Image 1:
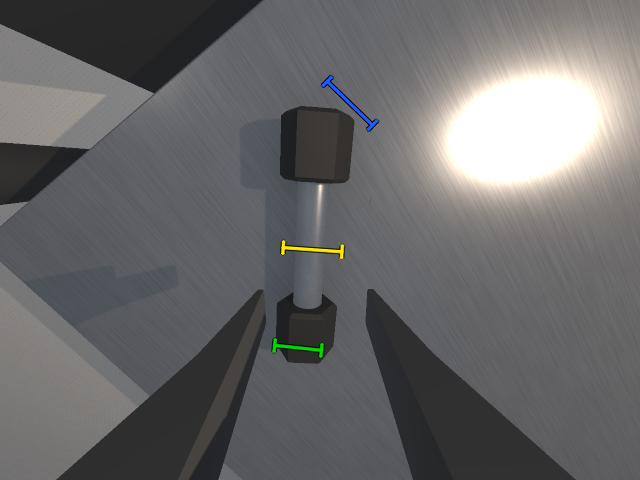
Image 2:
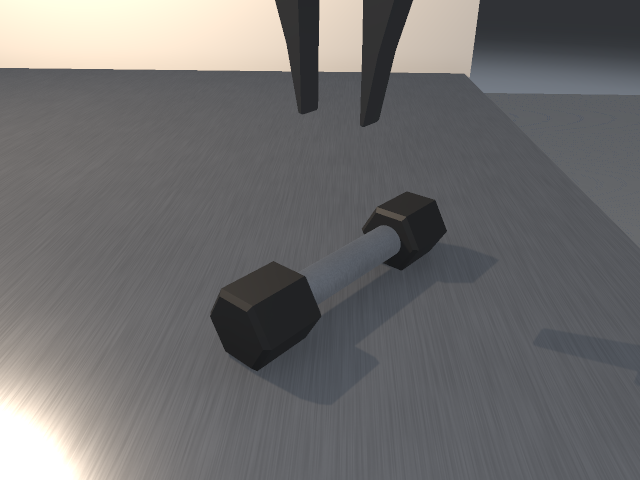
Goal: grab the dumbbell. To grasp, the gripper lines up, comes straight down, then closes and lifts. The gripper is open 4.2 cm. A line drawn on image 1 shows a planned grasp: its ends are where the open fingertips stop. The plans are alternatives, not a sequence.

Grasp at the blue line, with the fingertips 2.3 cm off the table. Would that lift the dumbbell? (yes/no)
no

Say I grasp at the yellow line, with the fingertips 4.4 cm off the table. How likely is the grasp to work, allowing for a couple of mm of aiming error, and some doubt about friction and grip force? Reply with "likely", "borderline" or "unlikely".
unlikely
